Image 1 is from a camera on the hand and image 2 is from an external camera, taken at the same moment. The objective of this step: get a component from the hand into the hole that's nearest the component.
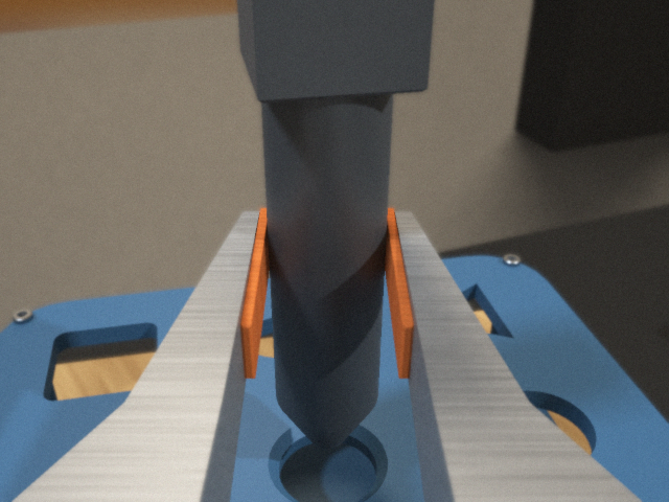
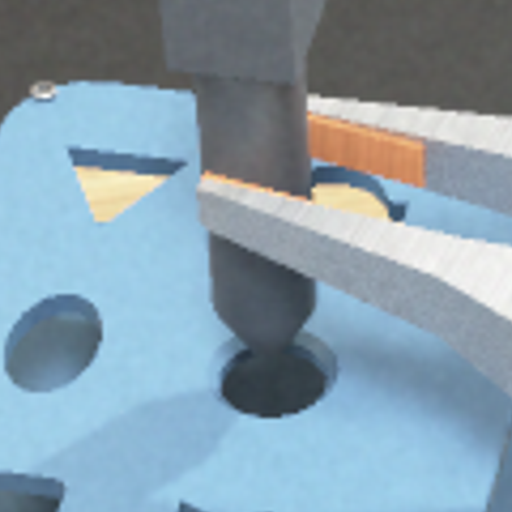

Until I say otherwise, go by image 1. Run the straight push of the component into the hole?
Yes. It's lined up and straight, so guide it straight in.
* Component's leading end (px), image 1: [327, 434]
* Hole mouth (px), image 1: [328, 461]
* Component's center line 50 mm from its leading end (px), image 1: [327, 168]
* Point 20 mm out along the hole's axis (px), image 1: [328, 374]
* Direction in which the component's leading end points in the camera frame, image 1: [0.00, 0.85, 0.53]
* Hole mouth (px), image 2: [272, 371]
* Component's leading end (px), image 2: [268, 343]
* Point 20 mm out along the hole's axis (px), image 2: [265, 279]
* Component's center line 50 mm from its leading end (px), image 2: [251, 104]
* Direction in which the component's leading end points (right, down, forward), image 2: [0.03, 0.71, 0.71]
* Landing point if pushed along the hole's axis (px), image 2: [270, 371]
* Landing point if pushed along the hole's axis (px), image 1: [327, 460]
